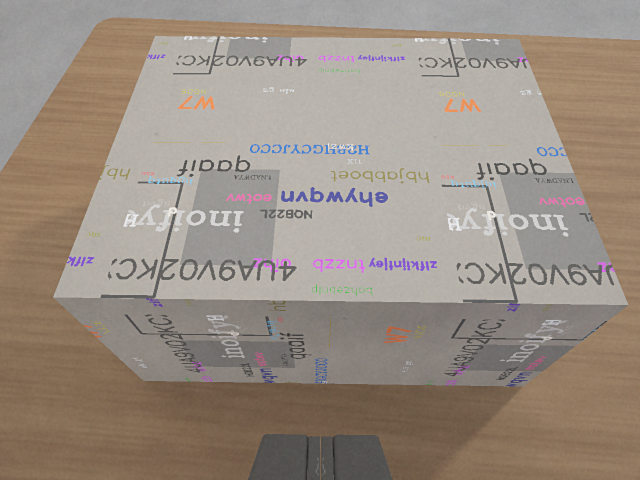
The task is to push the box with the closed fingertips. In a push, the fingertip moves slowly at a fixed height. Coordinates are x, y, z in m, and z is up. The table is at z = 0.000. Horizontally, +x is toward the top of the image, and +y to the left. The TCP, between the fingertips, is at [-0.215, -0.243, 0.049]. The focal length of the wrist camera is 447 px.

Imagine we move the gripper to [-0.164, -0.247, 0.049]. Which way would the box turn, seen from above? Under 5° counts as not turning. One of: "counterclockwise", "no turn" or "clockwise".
no turn

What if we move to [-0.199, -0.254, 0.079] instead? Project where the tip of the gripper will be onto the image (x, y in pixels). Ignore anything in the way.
[388, 324]

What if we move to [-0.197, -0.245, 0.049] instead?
[330, 373]

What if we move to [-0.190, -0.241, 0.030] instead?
[312, 369]

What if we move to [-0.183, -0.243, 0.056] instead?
[320, 298]
